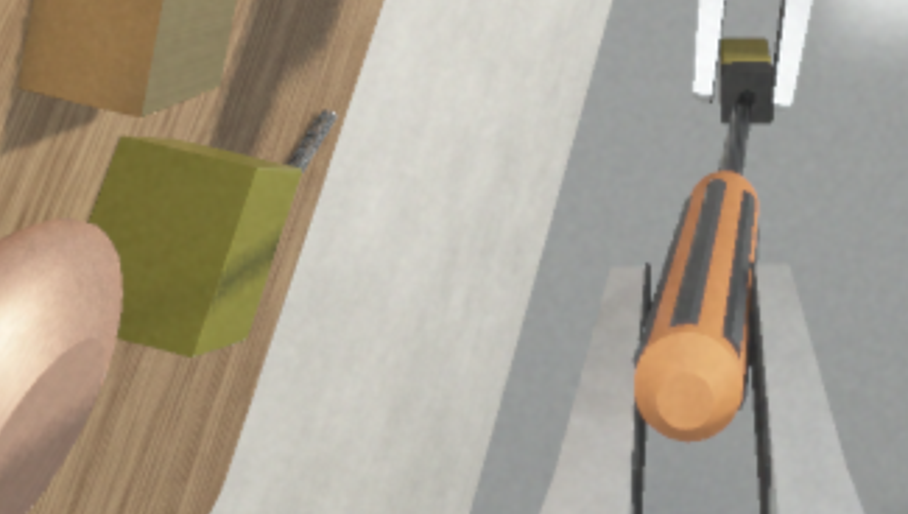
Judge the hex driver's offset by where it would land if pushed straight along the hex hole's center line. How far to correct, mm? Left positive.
-1.1 mm
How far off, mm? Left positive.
1.1 mm
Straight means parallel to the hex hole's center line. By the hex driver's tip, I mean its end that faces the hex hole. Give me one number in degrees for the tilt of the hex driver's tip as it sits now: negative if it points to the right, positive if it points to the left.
-3.6°
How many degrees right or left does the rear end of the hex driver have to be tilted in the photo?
3.6° right.
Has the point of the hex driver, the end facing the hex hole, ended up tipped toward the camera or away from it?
Away from it
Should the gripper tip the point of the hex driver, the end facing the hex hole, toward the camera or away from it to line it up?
Toward the camera
